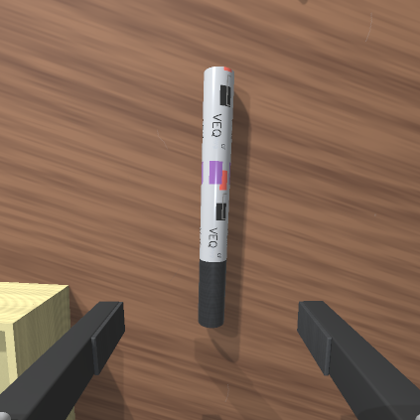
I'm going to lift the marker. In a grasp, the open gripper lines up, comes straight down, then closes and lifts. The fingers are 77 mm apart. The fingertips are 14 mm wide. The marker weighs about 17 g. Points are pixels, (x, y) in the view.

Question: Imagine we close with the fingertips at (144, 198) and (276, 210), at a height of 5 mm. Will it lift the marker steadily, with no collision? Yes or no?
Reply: Yes
